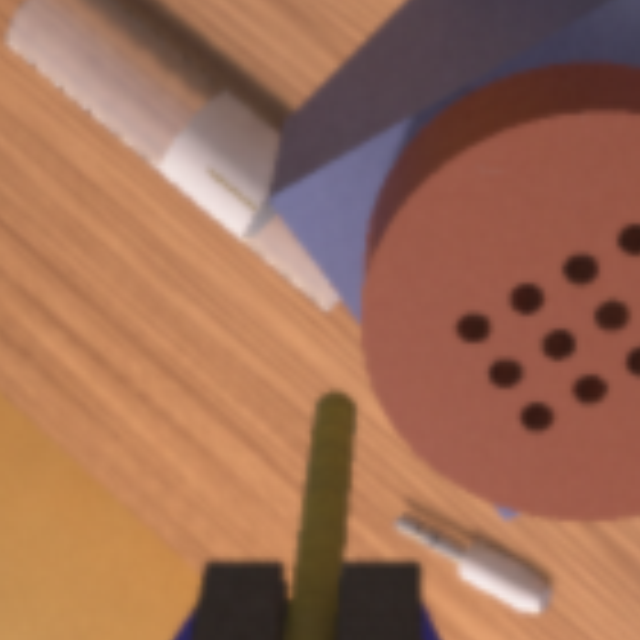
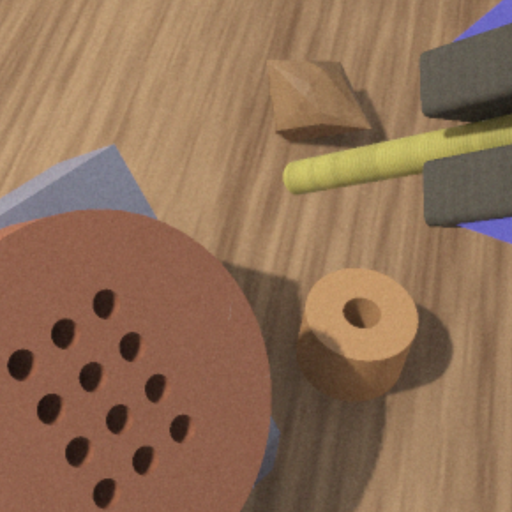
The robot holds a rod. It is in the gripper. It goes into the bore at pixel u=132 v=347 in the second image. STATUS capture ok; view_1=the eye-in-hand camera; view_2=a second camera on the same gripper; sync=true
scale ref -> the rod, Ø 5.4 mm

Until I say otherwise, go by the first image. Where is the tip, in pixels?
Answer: (335, 410)
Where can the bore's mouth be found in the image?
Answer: (527, 299)
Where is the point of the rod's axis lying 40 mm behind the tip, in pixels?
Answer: (311, 634)
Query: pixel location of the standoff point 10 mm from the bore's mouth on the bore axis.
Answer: (532, 335)
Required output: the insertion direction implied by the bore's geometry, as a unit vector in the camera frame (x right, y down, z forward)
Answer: [0.00, -0.31, 0.95]
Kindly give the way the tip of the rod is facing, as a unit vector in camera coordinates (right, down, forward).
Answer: [0.01, -0.25, 0.97]
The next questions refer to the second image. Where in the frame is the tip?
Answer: (296, 178)
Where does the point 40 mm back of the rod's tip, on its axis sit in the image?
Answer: (498, 138)
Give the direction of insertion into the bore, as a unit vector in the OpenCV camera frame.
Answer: [-0.56, 0.03, 0.83]
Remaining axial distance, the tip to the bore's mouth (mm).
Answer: 41 mm
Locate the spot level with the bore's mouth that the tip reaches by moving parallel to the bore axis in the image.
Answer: (171, 204)
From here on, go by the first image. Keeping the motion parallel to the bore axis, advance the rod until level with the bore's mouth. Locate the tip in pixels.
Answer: (349, 247)
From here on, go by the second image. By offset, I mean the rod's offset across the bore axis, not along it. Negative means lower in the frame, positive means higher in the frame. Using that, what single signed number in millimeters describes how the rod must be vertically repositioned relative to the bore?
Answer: -27 mm
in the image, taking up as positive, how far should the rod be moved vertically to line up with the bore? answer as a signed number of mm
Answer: -27 mm
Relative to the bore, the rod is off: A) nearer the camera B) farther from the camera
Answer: B
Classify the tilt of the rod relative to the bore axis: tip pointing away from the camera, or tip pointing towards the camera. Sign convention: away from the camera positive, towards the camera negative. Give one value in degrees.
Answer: -4
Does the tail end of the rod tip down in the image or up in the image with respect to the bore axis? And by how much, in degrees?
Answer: 0°
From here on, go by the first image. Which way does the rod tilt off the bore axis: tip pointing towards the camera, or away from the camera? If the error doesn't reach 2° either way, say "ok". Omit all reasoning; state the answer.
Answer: away
